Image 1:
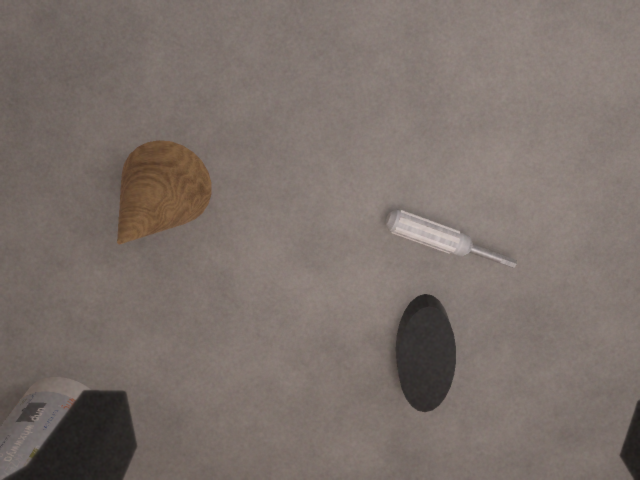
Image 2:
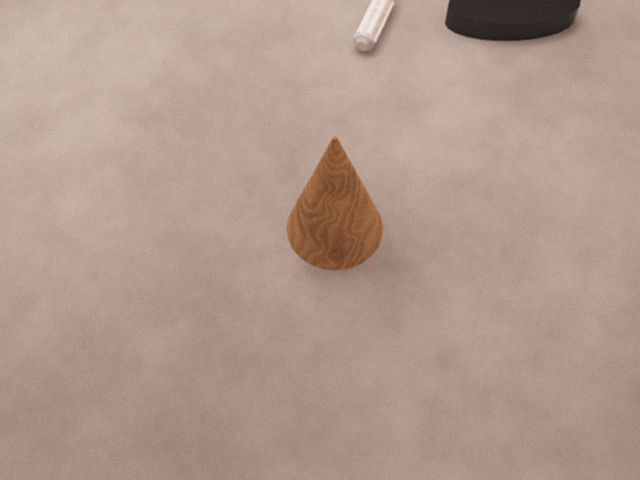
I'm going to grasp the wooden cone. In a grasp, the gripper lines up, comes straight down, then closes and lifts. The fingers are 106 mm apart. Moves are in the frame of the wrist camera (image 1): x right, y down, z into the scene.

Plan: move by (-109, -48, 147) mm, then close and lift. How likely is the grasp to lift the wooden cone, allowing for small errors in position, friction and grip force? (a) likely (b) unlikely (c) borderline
a
